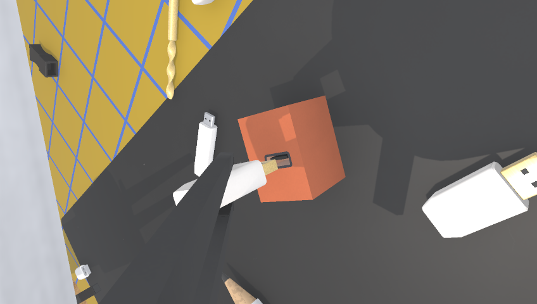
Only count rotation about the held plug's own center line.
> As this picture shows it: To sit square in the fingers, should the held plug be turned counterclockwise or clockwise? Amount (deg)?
23.3° clockwise

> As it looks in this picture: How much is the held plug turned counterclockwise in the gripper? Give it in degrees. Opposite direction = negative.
23.3
